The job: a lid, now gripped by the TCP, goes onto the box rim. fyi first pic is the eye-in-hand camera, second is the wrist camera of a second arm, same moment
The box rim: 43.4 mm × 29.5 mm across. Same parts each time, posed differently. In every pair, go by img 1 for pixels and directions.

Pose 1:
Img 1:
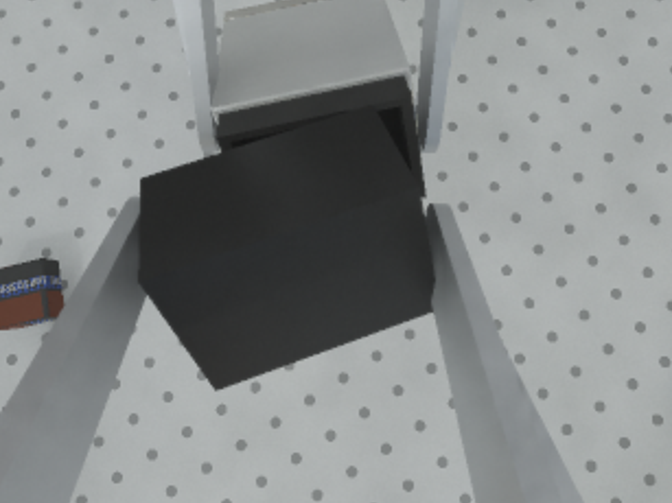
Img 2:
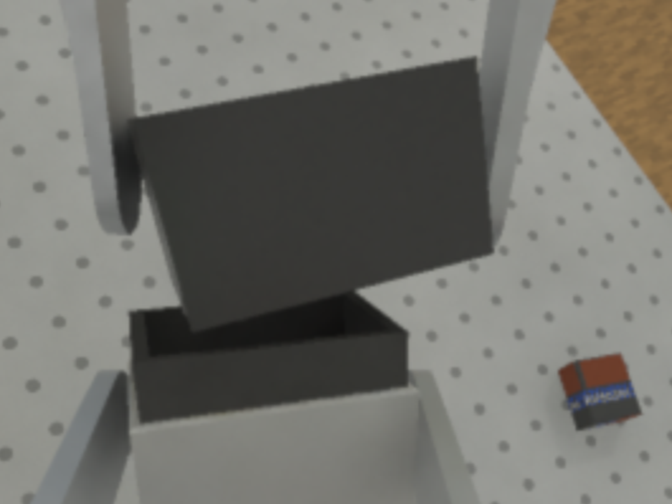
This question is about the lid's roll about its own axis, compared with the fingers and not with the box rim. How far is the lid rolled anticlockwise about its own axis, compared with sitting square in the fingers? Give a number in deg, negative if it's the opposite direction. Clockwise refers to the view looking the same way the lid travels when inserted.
16

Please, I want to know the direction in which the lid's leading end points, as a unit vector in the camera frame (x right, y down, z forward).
[-0.29, -0.61, 0.73]

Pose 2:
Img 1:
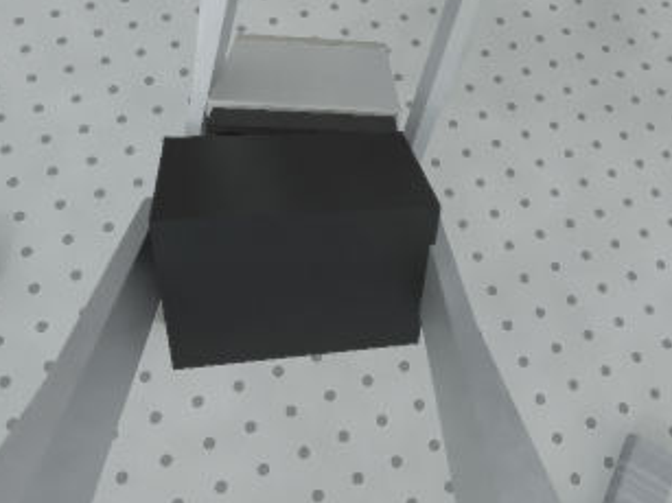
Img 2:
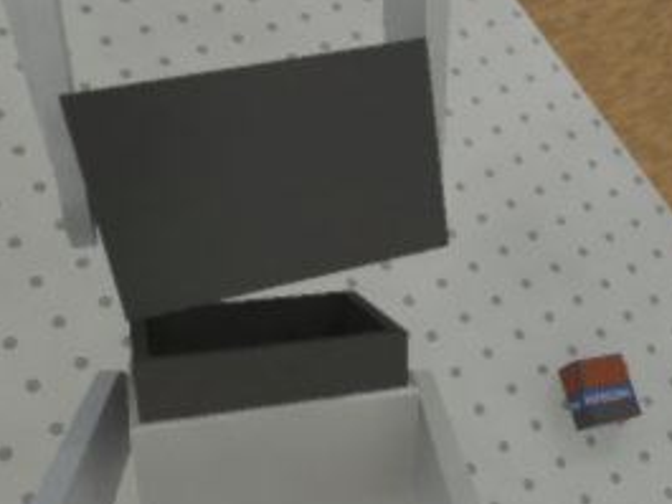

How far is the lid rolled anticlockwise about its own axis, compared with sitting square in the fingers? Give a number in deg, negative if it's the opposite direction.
0

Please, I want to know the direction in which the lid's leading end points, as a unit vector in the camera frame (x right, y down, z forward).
[-0.21, -0.55, 0.80]

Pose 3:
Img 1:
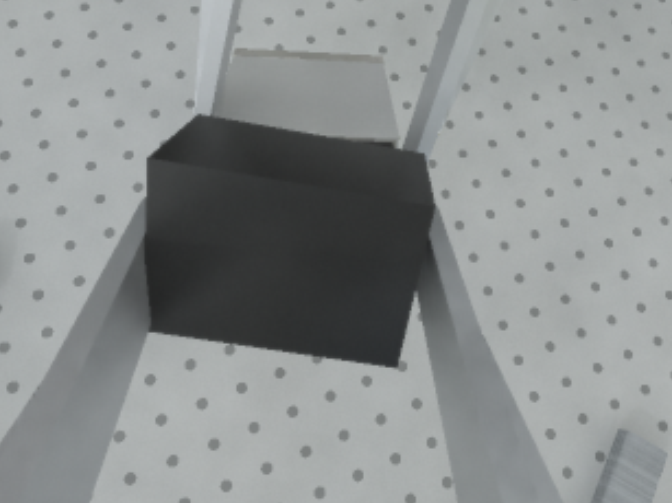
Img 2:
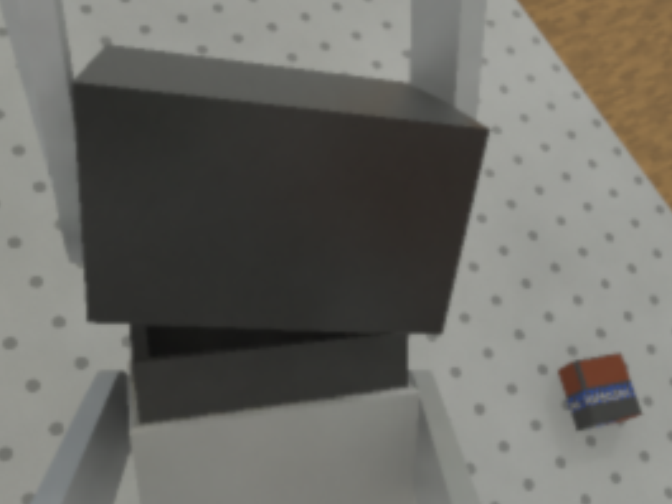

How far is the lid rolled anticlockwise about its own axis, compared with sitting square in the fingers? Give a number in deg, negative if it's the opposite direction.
-7

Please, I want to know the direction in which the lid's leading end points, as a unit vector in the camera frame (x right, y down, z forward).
[0.00, -0.39, 0.92]
